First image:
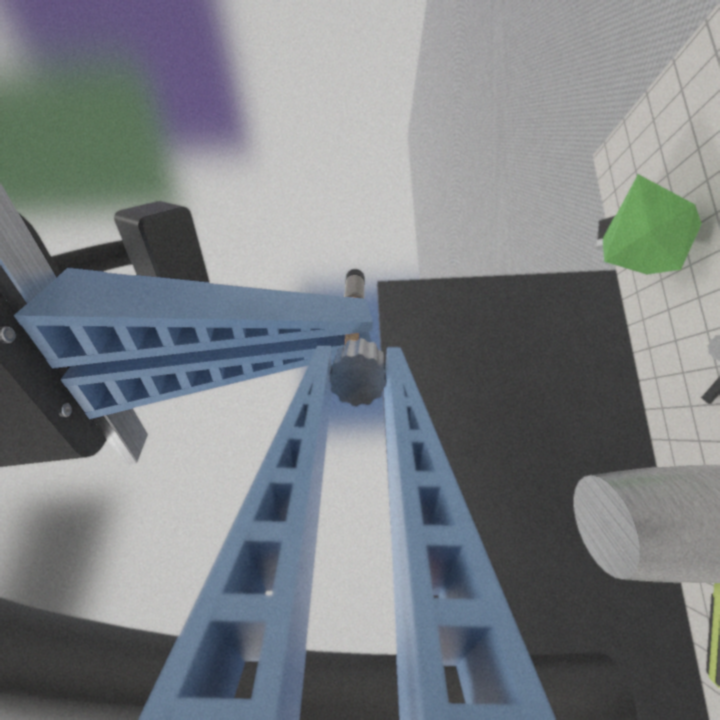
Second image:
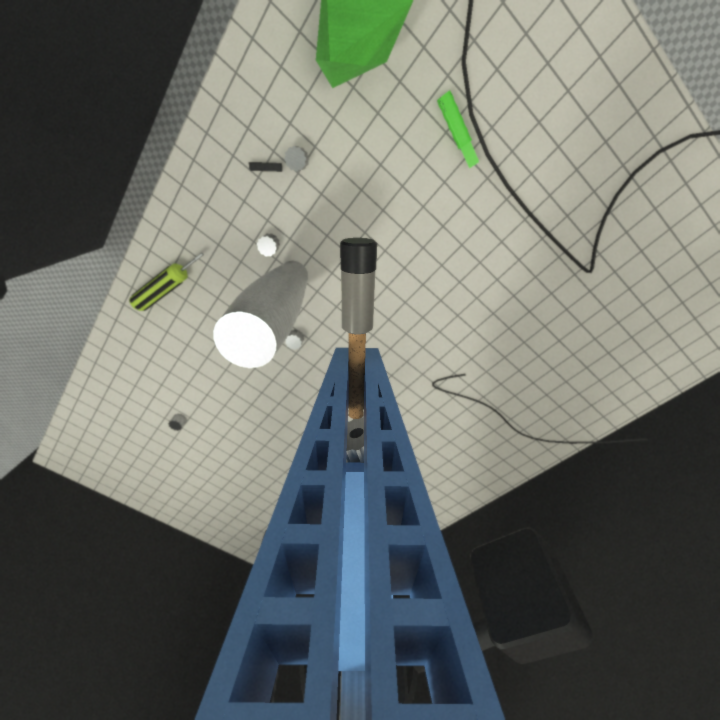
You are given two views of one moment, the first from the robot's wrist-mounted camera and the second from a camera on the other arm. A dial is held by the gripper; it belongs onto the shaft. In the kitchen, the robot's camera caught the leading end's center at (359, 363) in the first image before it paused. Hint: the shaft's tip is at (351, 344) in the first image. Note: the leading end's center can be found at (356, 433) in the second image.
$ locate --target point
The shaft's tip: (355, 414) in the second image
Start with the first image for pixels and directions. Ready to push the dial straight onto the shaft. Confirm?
No. Swing the dial's back end 2.6° to the right and 17.4° further from the camera, pivoting on its leading end. Move the dial 0.0032 m to the left. Then push it straight on.
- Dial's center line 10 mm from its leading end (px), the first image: (358, 375)
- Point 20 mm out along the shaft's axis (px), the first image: (349, 380)
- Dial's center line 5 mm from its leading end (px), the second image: (360, 443)
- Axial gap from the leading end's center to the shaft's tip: 0.0113 m
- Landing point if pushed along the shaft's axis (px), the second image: (356, 408)
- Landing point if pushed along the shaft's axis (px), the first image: (360, 344)
